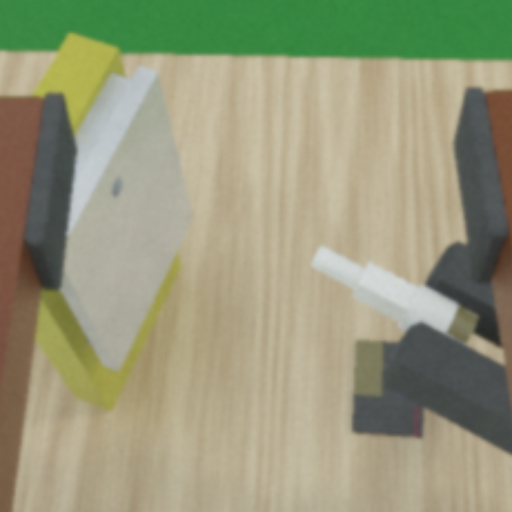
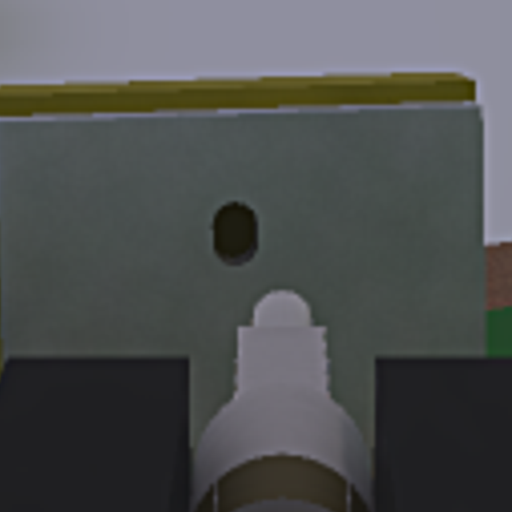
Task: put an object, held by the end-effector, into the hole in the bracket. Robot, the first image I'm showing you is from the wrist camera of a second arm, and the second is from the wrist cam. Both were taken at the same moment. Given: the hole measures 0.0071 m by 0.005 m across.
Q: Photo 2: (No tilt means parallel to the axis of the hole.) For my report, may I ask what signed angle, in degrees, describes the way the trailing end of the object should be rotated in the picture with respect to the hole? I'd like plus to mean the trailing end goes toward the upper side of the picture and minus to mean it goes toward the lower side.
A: +9°

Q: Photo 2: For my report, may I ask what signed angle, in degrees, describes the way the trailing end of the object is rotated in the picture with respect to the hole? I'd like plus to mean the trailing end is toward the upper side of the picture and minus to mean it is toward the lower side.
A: -9°

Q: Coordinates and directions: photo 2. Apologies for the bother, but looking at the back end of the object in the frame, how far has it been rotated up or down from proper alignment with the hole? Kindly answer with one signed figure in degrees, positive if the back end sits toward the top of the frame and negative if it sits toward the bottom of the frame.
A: -9°

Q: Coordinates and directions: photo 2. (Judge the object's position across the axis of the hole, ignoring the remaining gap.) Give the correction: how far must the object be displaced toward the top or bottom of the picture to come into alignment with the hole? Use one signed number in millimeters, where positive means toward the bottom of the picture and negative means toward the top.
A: +1.7 mm

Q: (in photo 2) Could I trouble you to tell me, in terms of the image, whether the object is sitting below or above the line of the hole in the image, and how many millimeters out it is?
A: Above, 1.7 mm

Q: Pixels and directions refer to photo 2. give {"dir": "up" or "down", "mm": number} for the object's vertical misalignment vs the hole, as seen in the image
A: {"dir": "up", "mm": 1.7}

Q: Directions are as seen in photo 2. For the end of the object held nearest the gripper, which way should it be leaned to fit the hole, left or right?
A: right
